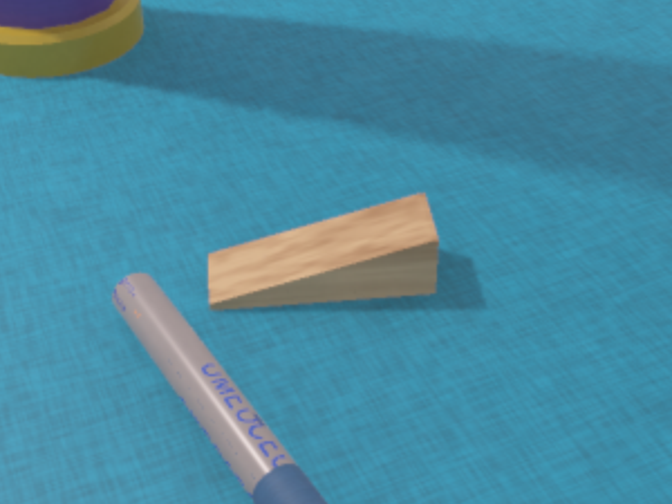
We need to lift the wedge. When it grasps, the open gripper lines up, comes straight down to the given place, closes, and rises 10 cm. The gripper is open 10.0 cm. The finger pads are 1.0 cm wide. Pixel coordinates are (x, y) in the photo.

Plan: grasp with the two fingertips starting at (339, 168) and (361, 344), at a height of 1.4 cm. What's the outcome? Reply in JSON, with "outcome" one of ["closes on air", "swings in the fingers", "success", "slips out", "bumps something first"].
{"outcome": "success"}
